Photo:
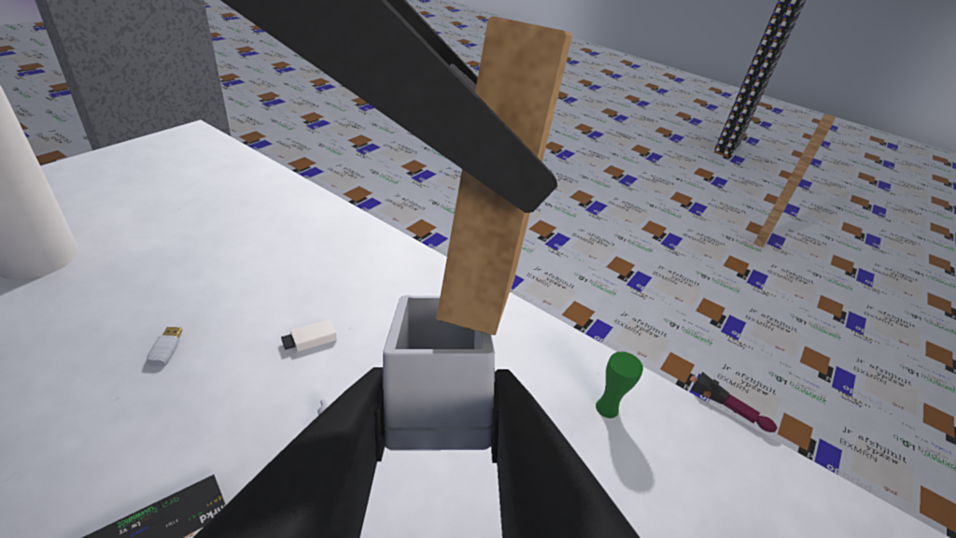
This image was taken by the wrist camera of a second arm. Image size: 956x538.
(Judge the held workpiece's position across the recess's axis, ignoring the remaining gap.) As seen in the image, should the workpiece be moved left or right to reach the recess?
Left
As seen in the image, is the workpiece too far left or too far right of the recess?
Too far right
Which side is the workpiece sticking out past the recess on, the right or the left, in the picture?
right
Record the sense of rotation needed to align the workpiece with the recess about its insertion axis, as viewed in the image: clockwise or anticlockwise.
anticlockwise
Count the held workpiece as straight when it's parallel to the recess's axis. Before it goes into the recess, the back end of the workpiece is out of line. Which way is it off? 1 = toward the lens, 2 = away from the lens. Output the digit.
1
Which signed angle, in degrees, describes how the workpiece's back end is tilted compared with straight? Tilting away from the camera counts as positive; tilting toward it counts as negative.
-11.5°
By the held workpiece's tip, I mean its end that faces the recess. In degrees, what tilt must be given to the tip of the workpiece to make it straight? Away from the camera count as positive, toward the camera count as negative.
-11.5°
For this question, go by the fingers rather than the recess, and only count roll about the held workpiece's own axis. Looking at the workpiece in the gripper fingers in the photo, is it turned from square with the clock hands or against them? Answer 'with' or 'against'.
with
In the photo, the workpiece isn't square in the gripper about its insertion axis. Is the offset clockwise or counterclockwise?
Clockwise
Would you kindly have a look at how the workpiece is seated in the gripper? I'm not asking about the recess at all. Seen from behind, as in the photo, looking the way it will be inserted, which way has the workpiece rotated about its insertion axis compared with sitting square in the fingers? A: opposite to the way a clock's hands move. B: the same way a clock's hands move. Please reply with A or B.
B
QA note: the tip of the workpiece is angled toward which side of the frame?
Left
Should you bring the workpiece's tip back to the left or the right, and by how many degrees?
The right, 8.8°
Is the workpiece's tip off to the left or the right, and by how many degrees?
The left, 8.8°
